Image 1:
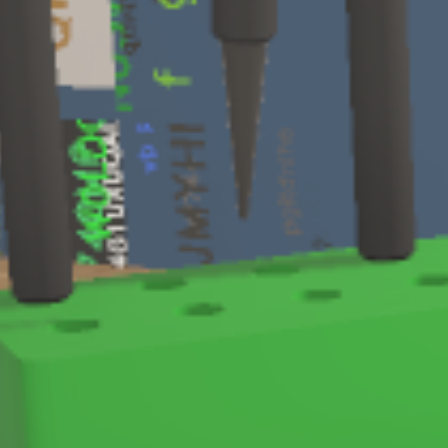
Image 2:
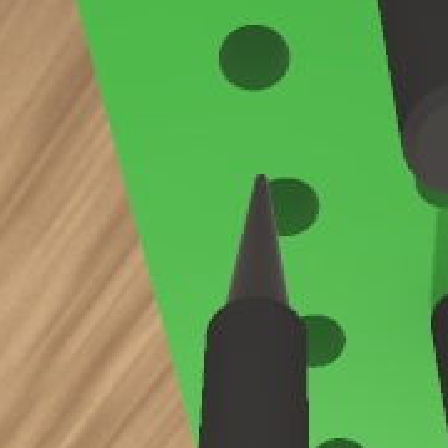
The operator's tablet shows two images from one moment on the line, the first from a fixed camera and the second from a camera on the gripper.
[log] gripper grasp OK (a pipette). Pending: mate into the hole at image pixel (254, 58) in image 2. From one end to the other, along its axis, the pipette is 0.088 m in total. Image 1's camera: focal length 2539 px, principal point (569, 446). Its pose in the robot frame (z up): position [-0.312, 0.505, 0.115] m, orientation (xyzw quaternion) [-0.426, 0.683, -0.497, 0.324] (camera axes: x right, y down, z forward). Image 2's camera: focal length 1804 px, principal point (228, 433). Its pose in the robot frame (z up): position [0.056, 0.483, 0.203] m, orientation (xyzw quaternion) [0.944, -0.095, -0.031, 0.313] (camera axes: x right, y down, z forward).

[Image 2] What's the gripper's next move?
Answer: Swing the pipette's rear end 3° to the near side, pivoting on its tip. Shift the pipette 7.5 mm to the near side. Then push it straight in.

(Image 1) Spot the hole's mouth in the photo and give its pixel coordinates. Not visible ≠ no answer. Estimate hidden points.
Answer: (198, 310)

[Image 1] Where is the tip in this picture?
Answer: (243, 217)

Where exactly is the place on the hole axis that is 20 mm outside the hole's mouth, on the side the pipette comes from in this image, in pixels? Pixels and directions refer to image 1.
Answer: (189, 176)

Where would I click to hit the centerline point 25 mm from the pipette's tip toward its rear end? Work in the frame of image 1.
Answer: (244, 48)

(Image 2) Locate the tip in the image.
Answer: (261, 180)

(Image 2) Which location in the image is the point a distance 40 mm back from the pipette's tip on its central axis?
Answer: (253, 426)

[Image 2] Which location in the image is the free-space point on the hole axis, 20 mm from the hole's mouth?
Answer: (256, 145)

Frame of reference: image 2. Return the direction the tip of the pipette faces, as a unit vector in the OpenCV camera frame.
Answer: [0.03, -0.64, 0.77]

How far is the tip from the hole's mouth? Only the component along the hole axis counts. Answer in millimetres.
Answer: 13.2 mm

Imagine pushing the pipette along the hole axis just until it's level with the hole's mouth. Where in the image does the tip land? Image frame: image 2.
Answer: (259, 121)

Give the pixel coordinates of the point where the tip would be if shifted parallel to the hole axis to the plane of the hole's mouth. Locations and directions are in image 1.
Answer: (248, 305)

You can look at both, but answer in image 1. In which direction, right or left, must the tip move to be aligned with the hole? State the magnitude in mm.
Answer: Left, 7.4 mm

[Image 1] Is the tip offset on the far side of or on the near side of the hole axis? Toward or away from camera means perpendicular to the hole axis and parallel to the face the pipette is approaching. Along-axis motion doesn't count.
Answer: Far side

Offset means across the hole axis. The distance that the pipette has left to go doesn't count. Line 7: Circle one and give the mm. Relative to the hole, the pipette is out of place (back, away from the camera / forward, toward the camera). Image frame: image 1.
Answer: Back, away from the camera, 1.4 mm
